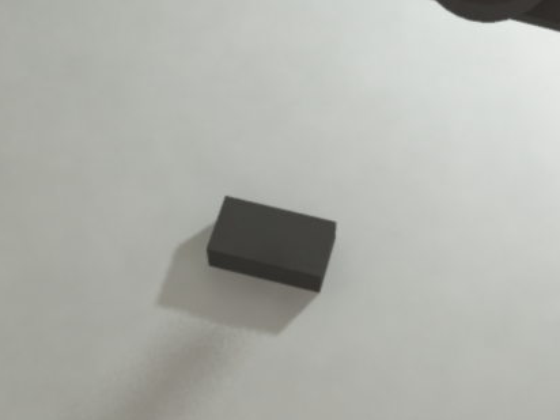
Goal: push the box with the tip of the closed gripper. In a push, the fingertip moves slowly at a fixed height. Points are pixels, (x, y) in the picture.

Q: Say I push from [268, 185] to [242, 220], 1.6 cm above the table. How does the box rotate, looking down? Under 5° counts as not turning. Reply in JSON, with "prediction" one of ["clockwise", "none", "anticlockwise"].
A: {"prediction": "anticlockwise"}
